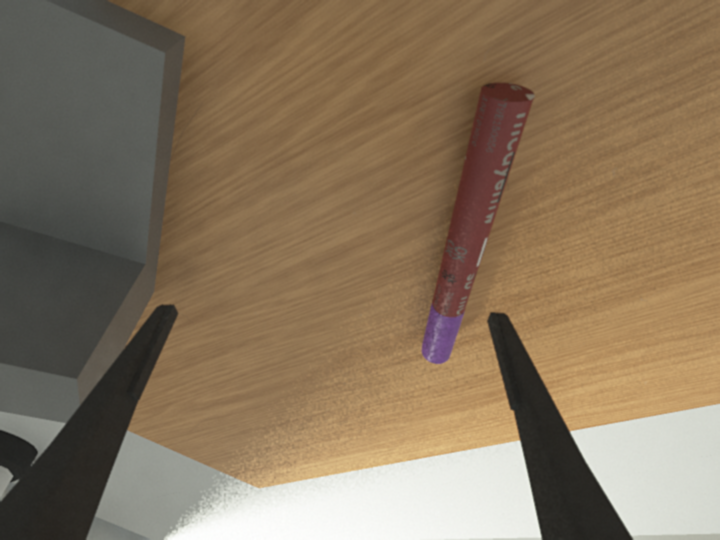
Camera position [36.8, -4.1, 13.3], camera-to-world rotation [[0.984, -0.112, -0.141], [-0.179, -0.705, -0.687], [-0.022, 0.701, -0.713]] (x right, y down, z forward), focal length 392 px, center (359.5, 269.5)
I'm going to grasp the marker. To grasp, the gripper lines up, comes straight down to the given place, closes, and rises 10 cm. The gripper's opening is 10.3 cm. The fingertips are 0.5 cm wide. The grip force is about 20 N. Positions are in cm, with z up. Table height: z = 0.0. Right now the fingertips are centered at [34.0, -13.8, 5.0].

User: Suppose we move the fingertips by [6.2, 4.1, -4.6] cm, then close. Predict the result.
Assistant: It's held firmly, and lifts cleanly.

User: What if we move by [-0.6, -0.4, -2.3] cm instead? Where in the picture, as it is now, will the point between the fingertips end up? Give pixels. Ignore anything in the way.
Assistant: [322, 271]
